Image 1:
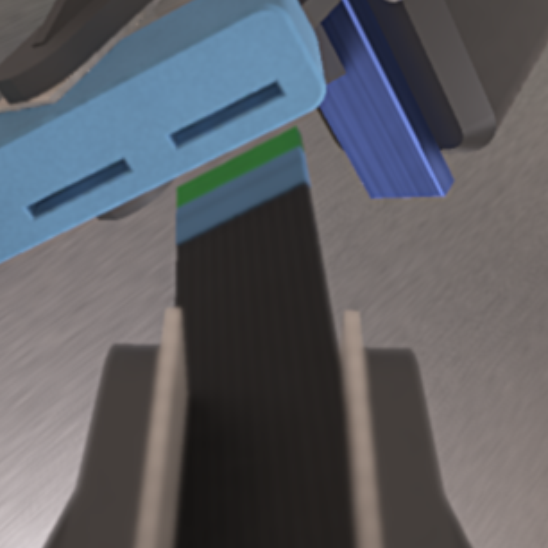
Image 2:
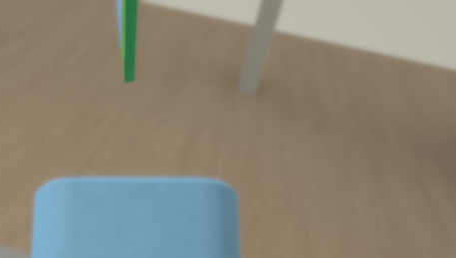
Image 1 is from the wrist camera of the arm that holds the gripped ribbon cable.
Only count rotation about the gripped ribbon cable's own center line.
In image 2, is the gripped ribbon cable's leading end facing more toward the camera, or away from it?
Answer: Toward
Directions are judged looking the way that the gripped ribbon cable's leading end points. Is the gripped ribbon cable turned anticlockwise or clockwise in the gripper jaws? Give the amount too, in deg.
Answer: 30° anticlockwise
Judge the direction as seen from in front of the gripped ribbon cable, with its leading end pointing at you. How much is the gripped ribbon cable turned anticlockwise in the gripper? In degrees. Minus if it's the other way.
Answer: -30
